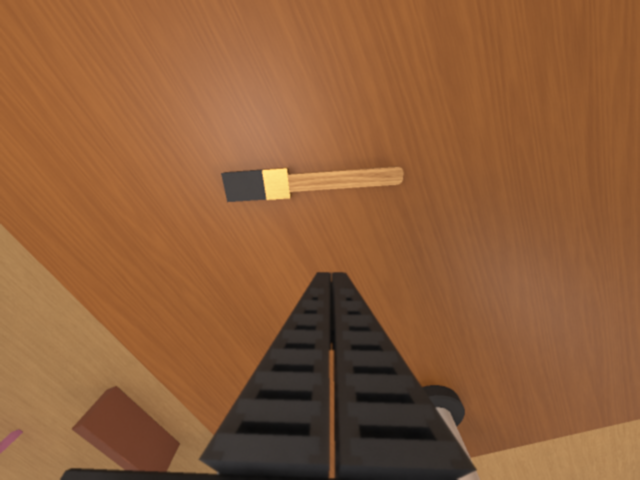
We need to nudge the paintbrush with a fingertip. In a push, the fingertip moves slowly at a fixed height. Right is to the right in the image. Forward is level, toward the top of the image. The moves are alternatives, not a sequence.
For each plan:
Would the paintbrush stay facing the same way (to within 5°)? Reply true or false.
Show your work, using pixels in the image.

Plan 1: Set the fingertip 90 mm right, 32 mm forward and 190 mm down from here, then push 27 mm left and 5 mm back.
Center of mass: (300, 182)
Path: (415, 160) to (388, 165)
Looking along the push, its line passes 1 mm left of the center of mass.
That leaves almost no lever to turn it.
Answer: true

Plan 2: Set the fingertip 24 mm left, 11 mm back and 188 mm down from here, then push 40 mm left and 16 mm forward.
Center of mass: (300, 182)
Path: (307, 201) to (270, 186)
Looking along the push, its line passes 17 mm left of the center of mass.
Pushing on the left turns it clockwise.
Answer: false
